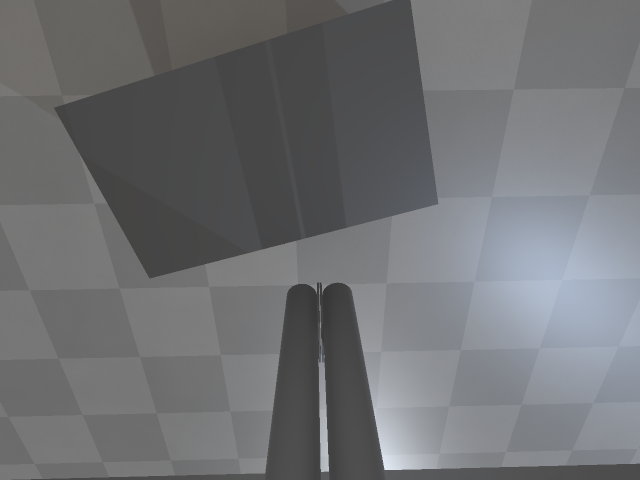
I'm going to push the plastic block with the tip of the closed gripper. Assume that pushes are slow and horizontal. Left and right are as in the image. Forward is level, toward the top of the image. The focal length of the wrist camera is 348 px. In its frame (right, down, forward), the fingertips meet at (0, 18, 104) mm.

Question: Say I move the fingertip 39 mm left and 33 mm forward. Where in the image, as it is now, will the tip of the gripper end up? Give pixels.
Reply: (168, 193)

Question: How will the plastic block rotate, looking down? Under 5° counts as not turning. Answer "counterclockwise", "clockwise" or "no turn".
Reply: clockwise

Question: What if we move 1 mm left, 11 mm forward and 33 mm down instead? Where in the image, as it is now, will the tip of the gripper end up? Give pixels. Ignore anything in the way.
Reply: (316, 225)

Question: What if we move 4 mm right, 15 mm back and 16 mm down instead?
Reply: (331, 309)

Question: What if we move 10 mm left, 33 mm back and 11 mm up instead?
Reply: (288, 409)

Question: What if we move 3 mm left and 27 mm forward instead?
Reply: (308, 214)
